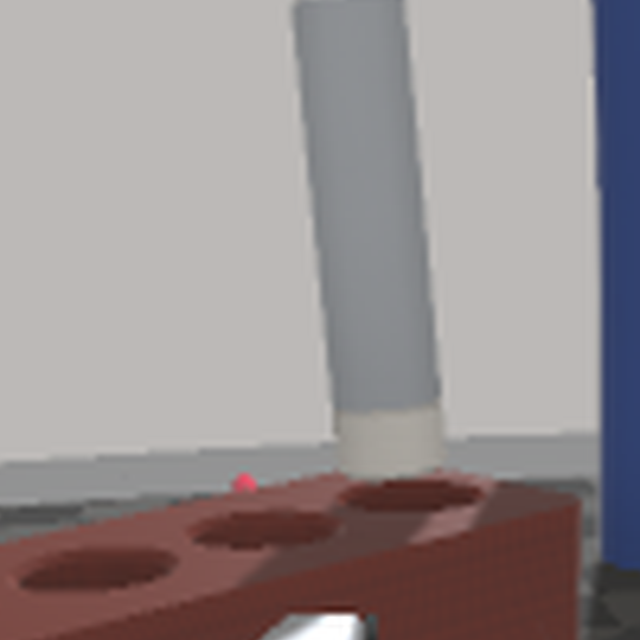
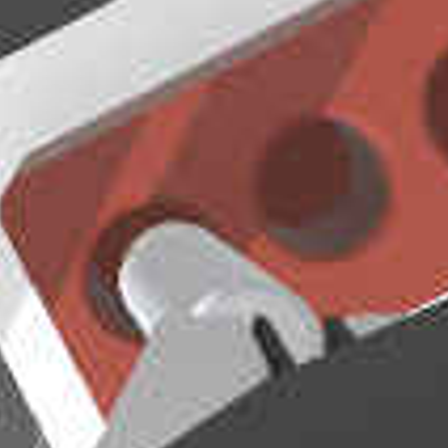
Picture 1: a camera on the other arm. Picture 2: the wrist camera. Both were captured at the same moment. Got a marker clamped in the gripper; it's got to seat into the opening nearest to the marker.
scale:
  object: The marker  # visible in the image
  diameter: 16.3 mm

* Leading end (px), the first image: [393, 470]
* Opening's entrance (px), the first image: [411, 495]
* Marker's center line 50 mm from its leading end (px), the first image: [360, 132]
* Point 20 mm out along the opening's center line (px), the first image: [407, 362]
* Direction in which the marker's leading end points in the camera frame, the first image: [0.09, 0.93, 0.36]
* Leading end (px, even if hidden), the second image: [175, 277]
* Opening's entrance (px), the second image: [156, 272]
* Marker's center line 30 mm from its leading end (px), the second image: [202, 305]
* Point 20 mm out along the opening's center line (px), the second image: [161, 290]
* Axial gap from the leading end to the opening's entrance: 4.0 mm
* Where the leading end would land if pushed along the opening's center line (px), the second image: [173, 273]
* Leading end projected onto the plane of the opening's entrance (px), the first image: [393, 496]
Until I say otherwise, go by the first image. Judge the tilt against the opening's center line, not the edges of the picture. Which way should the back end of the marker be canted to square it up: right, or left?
It should be canted right.
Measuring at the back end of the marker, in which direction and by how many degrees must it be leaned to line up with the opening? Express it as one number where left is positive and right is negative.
-3.8°
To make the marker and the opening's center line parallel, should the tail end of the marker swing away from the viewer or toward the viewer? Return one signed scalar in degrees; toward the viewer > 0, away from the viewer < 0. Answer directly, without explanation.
-1.1
